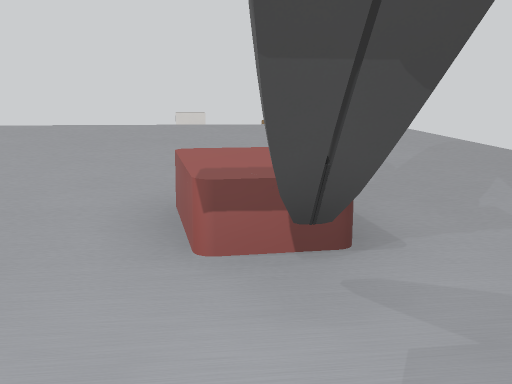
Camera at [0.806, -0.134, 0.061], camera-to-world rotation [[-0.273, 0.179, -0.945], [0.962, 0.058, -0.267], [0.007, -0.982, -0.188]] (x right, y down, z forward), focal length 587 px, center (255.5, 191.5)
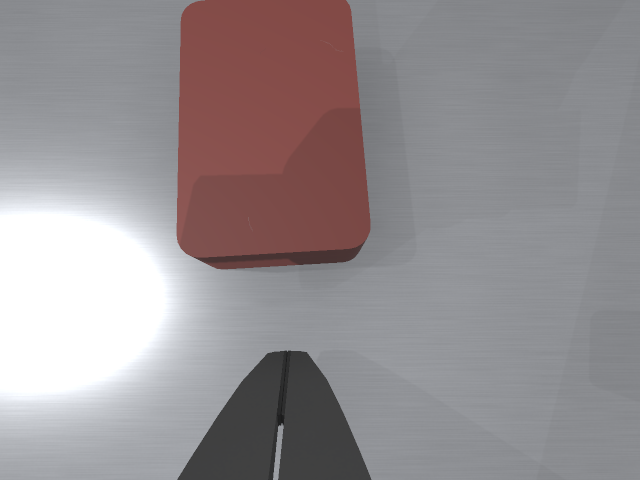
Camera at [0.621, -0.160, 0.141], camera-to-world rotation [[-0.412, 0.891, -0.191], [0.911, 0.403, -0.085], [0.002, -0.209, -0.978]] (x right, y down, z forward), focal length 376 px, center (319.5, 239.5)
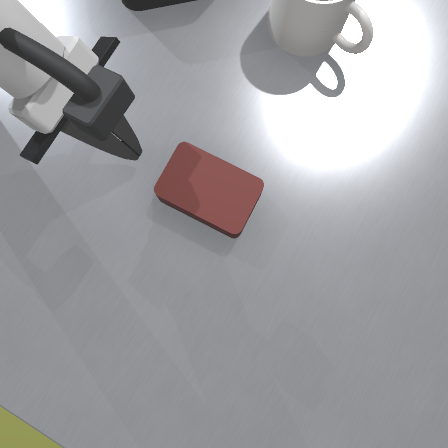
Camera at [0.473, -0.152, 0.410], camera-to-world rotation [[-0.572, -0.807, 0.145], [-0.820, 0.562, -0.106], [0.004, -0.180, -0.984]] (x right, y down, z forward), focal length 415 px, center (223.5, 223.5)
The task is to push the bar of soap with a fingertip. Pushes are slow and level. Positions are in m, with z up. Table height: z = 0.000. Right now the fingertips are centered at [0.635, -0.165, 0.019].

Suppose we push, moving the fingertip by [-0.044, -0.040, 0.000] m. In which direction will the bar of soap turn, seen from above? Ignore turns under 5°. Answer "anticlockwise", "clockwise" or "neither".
clockwise
